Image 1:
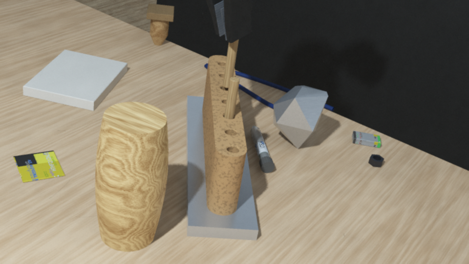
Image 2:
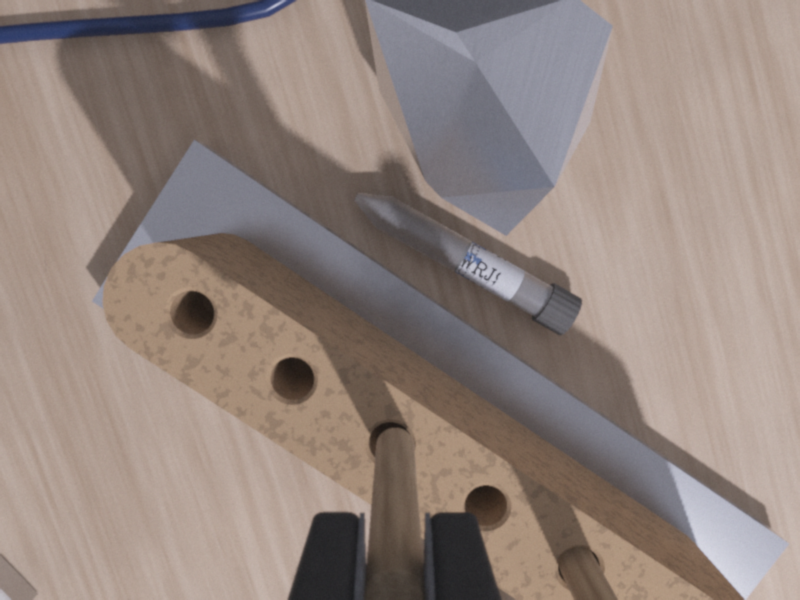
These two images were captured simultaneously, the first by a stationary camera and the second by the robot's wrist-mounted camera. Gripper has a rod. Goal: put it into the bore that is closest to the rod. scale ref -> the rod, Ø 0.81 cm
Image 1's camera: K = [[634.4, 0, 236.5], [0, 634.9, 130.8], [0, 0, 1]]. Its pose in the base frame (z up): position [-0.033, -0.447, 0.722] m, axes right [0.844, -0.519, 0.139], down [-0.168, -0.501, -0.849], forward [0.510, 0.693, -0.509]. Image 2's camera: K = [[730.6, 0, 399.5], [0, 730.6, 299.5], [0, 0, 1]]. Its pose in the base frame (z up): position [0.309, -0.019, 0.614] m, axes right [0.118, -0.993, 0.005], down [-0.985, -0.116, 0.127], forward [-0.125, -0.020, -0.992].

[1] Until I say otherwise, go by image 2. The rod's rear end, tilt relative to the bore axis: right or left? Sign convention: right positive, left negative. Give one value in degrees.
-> 0
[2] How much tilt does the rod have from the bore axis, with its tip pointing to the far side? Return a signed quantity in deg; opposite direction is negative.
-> 0
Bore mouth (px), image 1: (225, 87)
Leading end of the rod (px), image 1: (227, 86)
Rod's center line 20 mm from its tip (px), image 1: (230, 66)
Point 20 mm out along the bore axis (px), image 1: (228, 67)
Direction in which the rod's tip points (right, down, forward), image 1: [-0.14, 0.85, 0.51]
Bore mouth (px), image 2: (390, 444)
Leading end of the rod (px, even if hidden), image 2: (395, 445)
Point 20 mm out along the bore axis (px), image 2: (389, 478)
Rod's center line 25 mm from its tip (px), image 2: (395, 490)
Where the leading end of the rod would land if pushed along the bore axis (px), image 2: (395, 442)
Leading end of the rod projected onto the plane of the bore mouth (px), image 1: (226, 88)
